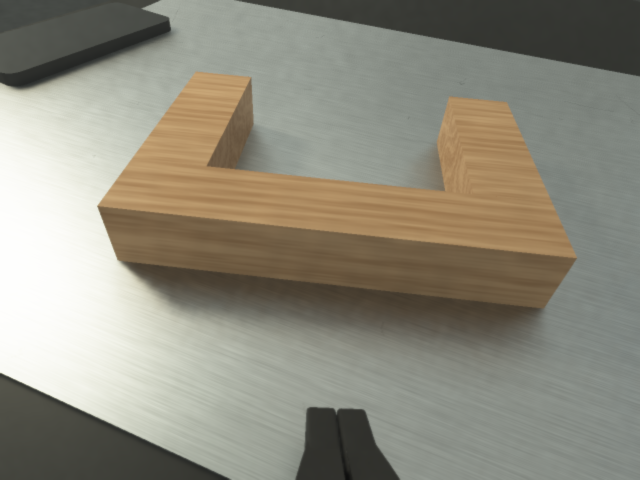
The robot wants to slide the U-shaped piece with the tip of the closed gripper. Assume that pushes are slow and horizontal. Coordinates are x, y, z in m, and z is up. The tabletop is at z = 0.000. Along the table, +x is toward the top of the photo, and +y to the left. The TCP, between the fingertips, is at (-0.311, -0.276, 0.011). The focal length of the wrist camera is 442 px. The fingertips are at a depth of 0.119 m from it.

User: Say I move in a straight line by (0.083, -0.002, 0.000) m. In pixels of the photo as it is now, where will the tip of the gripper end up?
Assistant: (336, 223)

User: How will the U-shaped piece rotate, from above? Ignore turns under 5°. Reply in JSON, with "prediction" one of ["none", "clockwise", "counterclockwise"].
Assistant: {"prediction": "none"}

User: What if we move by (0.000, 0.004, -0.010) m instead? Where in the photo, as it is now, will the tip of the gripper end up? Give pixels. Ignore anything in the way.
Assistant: (319, 440)

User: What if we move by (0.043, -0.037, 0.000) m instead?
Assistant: (438, 304)
